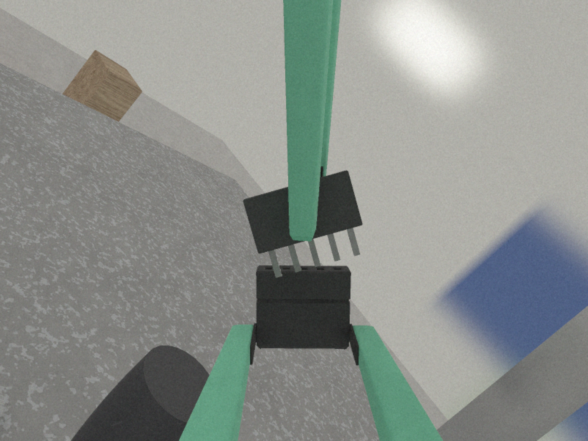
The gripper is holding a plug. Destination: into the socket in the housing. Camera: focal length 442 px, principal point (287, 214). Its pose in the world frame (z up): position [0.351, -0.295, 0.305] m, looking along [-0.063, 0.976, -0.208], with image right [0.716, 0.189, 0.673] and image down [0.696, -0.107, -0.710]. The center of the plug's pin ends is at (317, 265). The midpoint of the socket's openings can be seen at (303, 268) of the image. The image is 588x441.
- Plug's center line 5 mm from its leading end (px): (312, 246)
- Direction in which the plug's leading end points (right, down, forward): [0.27, 0.96, 0.07]
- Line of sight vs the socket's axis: 75°
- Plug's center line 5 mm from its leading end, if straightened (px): (318, 246)
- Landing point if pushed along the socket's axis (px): (317, 288)
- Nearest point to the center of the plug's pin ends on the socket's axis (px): (303, 248)
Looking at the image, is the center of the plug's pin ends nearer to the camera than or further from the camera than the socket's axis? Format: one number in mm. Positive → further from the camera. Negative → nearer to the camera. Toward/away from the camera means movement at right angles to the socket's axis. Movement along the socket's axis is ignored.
-18.5
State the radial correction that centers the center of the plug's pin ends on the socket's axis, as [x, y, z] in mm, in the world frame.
[-5.2, 17.8, -3.8]
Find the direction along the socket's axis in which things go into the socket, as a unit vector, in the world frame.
[0.67, 0.04, -0.74]
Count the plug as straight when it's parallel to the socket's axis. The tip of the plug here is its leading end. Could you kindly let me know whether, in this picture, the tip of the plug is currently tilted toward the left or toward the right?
The tip is tilted toward the right.
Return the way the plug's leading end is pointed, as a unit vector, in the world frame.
[0.86, 0.02, -0.51]
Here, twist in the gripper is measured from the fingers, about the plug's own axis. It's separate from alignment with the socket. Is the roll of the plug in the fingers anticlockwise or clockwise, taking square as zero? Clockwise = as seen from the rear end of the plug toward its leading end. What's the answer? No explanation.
Anticlockwise
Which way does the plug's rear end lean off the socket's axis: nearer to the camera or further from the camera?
Further
